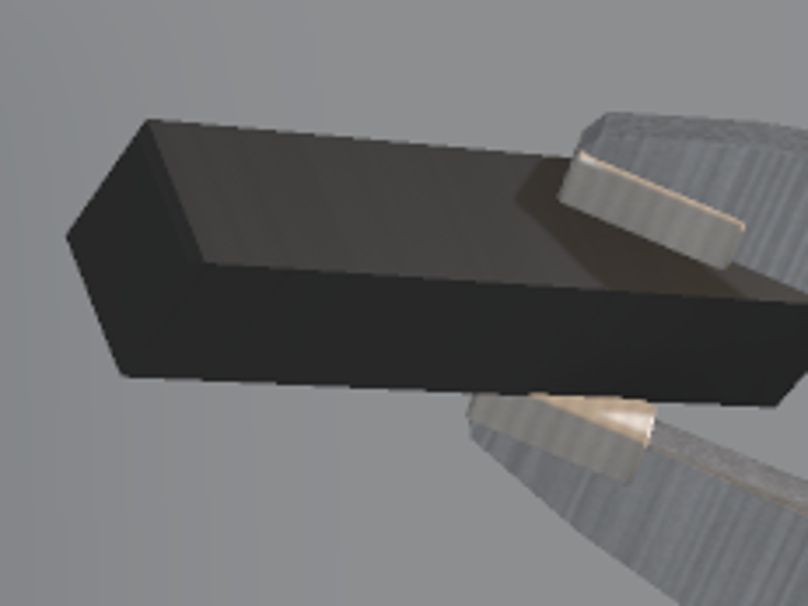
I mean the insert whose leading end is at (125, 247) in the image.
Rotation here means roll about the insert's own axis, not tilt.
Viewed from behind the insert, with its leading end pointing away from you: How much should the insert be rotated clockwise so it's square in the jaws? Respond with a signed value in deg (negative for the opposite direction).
19
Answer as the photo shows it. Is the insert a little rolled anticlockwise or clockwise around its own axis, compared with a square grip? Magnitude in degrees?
19 deg clockwise
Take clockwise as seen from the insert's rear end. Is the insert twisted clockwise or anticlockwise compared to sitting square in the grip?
Anticlockwise
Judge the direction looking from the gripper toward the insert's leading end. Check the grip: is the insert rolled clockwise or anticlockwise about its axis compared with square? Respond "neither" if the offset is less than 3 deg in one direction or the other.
Anticlockwise
